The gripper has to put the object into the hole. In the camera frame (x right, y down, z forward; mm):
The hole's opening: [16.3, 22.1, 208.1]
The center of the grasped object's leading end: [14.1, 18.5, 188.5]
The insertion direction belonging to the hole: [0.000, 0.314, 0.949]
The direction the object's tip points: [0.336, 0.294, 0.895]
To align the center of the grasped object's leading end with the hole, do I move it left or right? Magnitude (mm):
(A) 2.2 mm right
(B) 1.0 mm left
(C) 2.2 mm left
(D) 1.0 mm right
A
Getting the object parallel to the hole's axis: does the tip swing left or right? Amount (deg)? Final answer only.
Left, 19.7 deg
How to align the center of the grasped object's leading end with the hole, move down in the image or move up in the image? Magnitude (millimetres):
Up, 2.8 mm
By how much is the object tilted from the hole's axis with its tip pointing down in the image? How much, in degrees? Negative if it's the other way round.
-0.1
